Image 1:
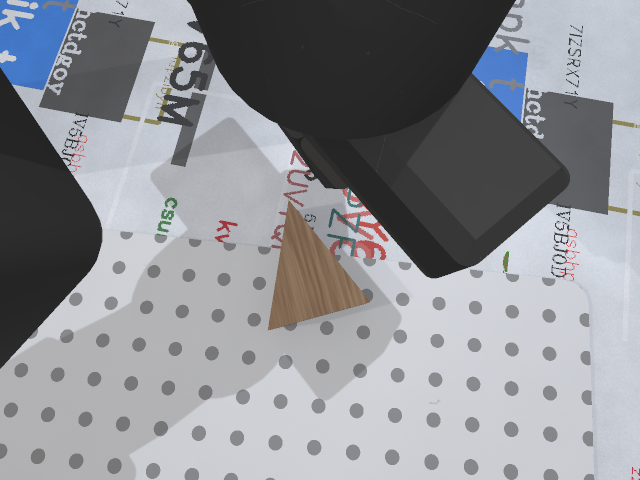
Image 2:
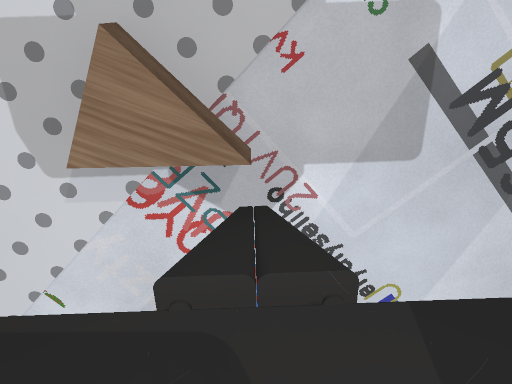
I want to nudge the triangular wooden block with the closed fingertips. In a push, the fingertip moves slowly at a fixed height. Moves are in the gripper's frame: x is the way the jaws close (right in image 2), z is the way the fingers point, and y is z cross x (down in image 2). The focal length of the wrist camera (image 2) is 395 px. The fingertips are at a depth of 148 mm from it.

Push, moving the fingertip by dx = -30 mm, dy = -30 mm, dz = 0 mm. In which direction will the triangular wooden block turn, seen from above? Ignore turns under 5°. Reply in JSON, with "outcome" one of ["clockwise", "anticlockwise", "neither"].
{"outcome": "neither"}

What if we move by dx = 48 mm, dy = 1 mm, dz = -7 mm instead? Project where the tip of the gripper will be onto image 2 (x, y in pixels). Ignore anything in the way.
[389, 232]

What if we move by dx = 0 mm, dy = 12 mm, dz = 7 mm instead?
[255, 243]
